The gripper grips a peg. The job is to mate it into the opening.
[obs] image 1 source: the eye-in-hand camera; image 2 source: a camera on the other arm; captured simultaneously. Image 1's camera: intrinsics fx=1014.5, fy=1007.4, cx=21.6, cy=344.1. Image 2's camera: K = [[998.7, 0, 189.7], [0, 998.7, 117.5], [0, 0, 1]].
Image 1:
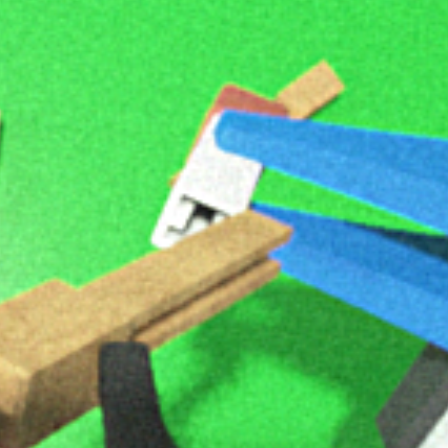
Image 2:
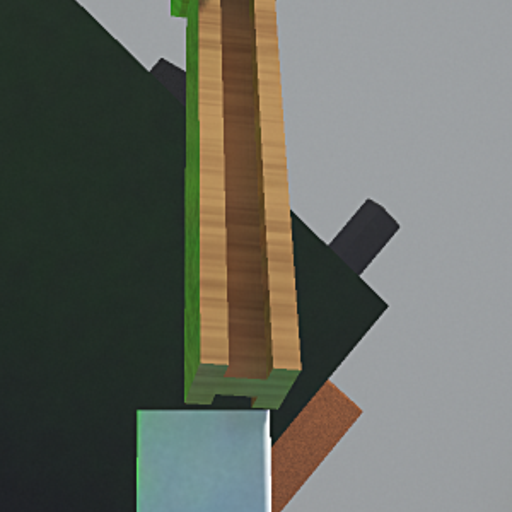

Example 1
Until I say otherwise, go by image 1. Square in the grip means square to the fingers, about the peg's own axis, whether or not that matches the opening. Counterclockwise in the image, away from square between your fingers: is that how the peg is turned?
No
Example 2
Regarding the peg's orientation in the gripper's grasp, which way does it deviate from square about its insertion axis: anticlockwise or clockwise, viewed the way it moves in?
Clockwise
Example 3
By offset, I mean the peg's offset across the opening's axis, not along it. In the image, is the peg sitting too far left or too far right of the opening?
Right
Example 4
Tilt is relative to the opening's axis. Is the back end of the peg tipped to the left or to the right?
left
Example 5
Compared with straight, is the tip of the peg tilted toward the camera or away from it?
The tip is tilted 2° away from the camera.
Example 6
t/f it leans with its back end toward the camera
true
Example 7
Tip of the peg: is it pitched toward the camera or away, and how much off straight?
Away, 2°
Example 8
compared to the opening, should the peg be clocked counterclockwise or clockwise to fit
clockwise
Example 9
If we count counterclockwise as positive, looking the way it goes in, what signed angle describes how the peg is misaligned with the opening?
9°
